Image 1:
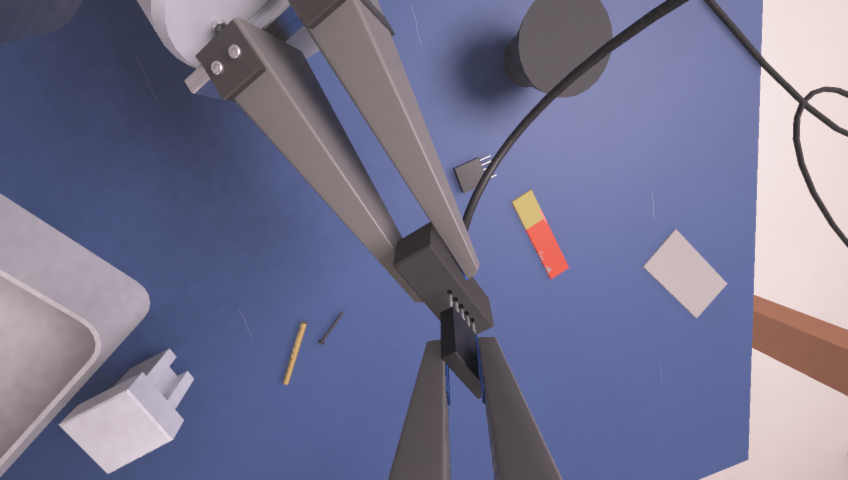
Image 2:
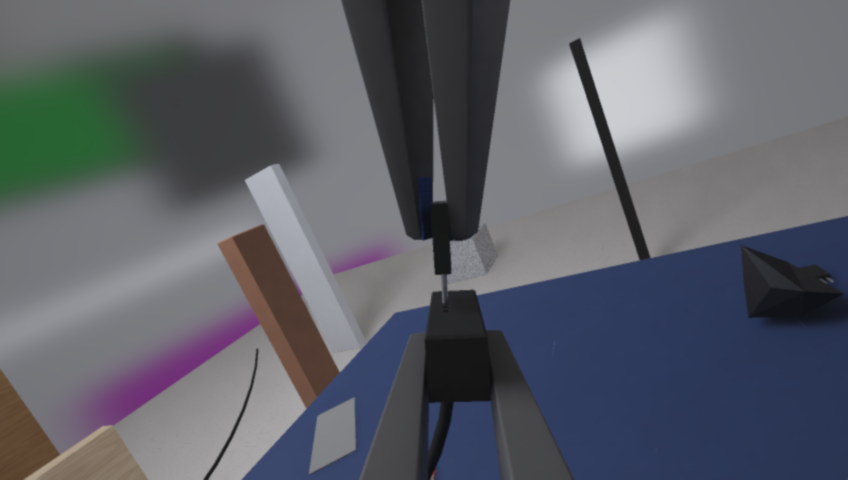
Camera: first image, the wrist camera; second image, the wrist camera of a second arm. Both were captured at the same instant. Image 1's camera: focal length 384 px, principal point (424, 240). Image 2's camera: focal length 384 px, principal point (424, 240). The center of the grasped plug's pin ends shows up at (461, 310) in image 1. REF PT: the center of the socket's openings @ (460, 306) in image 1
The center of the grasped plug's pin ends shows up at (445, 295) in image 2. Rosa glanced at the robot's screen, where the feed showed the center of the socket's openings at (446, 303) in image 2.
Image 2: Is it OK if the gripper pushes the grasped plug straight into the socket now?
Yes. It's lined up and straight, so slide it straight in.
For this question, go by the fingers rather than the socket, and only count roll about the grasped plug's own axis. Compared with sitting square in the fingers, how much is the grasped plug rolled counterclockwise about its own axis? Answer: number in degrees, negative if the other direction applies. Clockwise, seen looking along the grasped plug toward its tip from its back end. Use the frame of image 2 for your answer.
28
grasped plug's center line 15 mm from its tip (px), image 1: (464, 344)
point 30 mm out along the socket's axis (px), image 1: (466, 379)
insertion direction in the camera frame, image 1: [0.03, -0.49, 0.87]
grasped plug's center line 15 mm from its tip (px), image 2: (442, 244)
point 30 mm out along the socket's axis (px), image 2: (440, 199)
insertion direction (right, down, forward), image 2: [0.07, 0.99, 0.13]
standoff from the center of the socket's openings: 2 mm
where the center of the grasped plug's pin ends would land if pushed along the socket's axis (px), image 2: (445, 303)
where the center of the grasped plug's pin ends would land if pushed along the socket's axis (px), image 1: (460, 306)
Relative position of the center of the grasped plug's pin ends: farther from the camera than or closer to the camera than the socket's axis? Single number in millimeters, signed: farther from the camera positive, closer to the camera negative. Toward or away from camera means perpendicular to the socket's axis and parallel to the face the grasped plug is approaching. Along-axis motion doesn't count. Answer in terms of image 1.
0
